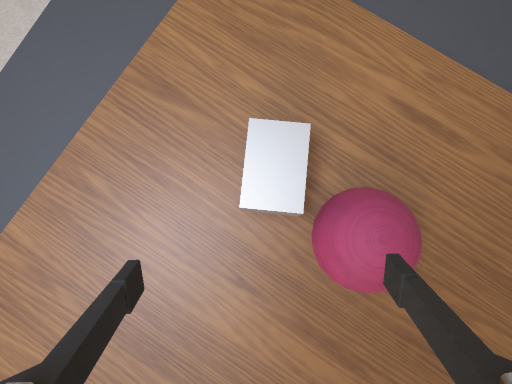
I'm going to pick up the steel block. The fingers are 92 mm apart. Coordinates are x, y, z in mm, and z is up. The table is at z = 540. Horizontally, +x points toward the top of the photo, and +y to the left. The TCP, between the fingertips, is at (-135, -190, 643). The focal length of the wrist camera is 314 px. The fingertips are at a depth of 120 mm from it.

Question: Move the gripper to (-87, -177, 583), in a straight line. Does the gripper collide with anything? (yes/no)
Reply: no

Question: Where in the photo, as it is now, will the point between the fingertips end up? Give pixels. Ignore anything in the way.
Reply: (239, 176)

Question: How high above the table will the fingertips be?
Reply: 43 mm

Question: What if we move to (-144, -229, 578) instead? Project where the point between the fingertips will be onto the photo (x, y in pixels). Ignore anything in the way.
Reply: (329, 274)

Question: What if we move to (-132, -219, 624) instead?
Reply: (327, 259)
